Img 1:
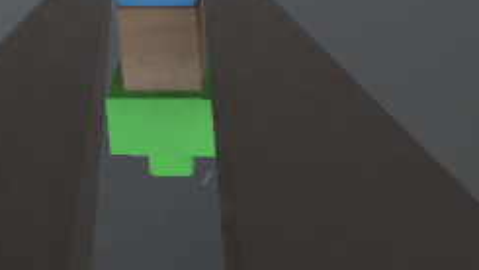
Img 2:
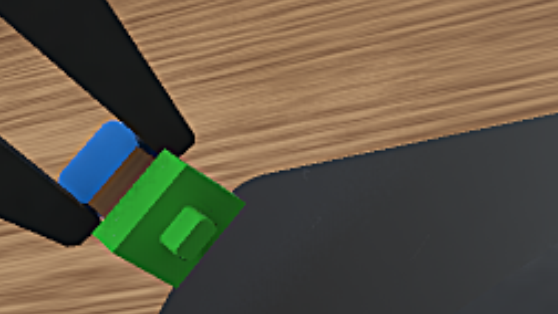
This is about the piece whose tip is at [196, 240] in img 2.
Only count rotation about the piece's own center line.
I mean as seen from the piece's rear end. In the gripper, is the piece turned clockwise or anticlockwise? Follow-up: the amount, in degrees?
Clockwise, 8 degrees
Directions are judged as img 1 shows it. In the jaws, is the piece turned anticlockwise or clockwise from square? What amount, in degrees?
Clockwise, 8 degrees
